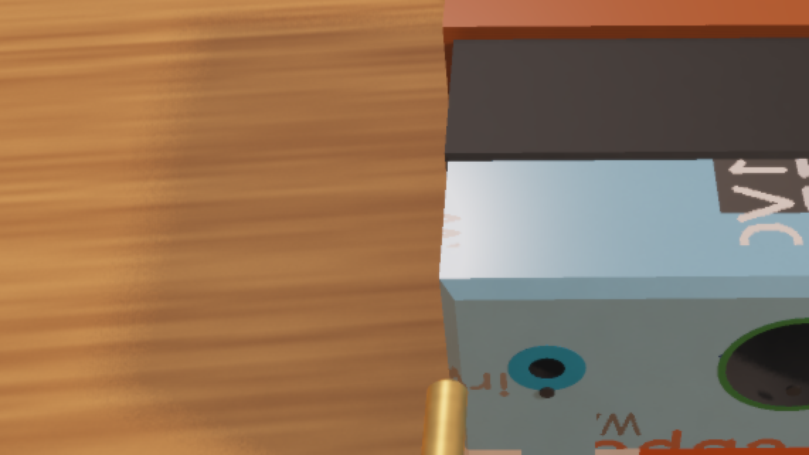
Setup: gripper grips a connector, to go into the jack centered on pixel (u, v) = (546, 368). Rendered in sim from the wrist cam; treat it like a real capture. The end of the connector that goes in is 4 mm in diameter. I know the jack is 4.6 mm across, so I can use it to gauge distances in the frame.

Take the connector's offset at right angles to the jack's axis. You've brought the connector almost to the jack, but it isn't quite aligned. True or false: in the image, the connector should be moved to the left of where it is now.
False
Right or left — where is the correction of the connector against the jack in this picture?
Right
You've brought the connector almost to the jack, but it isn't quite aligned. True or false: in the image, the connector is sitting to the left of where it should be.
True
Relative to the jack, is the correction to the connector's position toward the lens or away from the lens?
Away from the lens
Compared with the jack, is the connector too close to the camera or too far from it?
Too close
